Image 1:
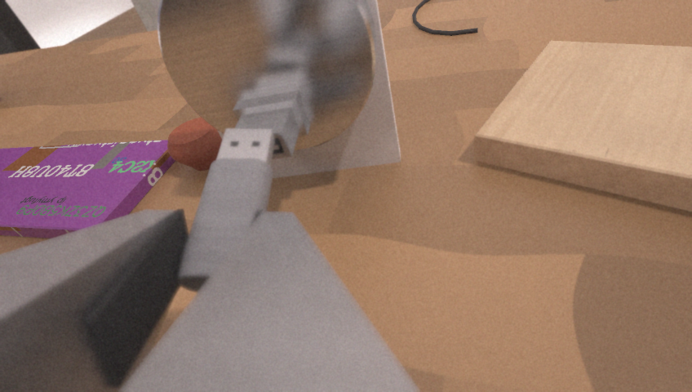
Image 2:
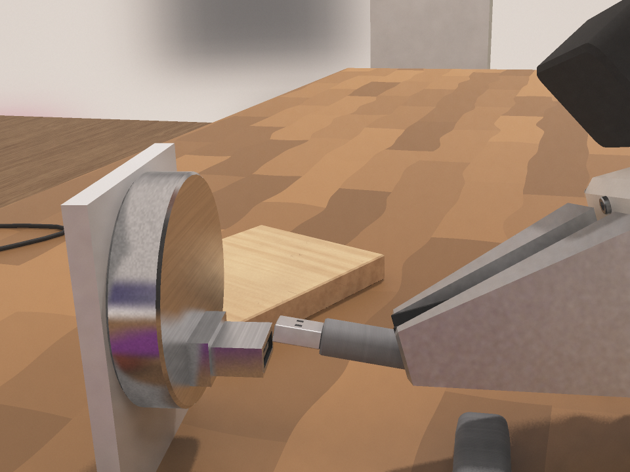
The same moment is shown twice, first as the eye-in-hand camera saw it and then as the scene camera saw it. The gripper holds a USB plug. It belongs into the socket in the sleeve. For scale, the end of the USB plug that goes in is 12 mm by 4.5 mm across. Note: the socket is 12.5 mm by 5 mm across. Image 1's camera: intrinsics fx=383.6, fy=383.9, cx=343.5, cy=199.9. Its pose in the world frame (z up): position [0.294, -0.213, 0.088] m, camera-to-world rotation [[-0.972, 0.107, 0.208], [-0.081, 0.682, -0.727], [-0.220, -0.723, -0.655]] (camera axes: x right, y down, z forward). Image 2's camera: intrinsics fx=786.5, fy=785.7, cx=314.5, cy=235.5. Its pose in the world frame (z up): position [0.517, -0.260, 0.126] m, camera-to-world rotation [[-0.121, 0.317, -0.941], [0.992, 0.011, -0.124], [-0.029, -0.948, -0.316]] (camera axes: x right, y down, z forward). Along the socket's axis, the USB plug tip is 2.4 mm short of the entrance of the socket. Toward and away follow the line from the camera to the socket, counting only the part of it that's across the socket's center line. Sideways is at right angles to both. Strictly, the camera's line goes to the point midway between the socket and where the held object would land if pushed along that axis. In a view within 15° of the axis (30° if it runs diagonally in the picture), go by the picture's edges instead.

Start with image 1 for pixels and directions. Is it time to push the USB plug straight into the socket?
Not yet. Swing the USB plug's tail end 7.4 deg left and 6.4 deg closer to the camera, pivoting on its tip. Twist it 13.3 deg counterclockwise, as seen from its tail end. Shift the USB plug 4 mm right and 5 mm farther from the camera. Then push it straight in.
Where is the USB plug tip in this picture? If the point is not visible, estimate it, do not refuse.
(250, 134)
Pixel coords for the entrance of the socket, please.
(260, 148)
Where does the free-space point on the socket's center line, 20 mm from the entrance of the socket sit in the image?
(240, 197)
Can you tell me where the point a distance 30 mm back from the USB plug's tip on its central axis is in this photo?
(227, 232)
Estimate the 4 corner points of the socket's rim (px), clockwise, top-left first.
(235, 144), (278, 137), (284, 152), (243, 158)
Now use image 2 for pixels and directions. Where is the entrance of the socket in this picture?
(267, 349)
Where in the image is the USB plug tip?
(276, 328)
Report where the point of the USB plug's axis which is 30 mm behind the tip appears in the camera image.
(391, 347)
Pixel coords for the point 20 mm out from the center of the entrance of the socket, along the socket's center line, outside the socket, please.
(344, 351)
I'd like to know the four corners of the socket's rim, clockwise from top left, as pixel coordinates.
(271, 330), (272, 347), (264, 369), (263, 351)
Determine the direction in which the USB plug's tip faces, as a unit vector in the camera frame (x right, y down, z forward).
[-0.99, -0.16, 0.04]
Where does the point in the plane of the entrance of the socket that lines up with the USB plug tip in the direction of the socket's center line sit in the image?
(267, 327)
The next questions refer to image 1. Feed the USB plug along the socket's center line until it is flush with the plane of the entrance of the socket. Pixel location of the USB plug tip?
(253, 129)
